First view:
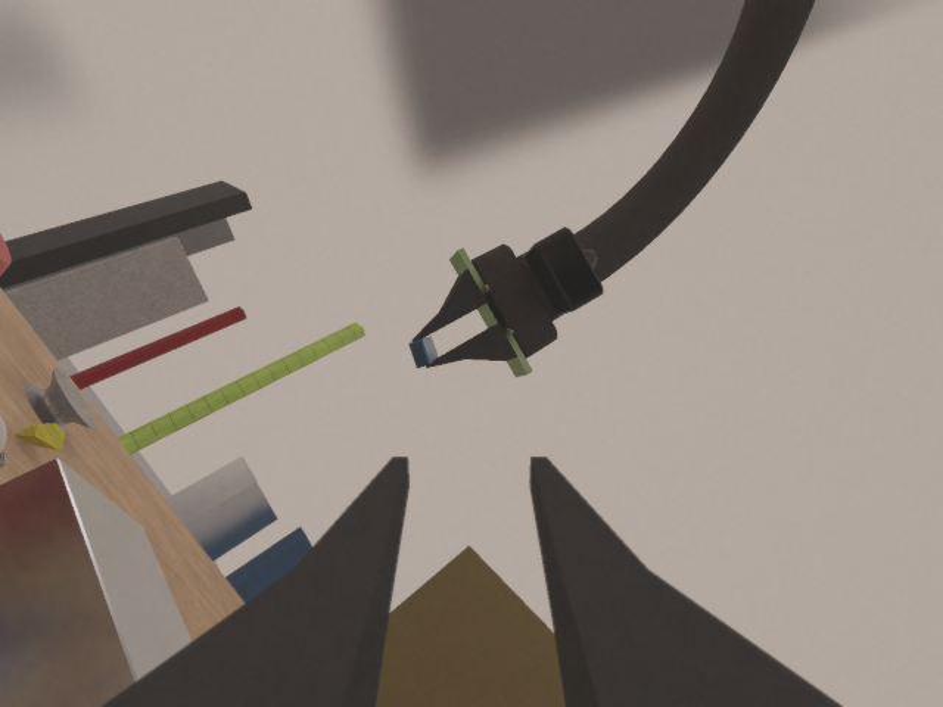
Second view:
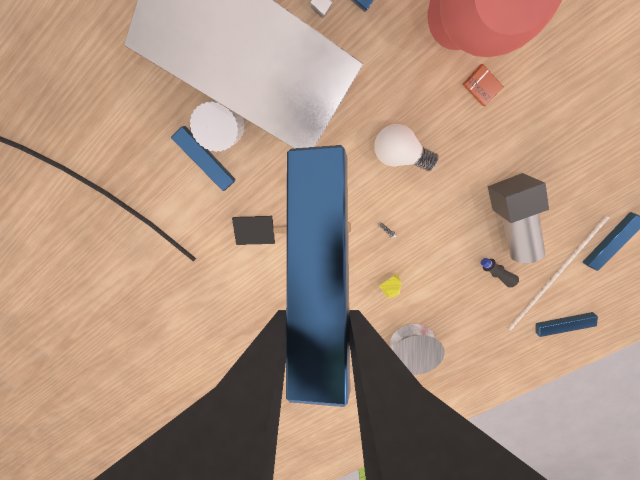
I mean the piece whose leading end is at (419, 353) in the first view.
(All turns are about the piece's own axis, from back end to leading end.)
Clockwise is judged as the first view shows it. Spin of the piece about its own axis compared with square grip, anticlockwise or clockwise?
clockwise
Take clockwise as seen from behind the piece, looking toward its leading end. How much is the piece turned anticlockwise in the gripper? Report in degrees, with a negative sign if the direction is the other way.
11
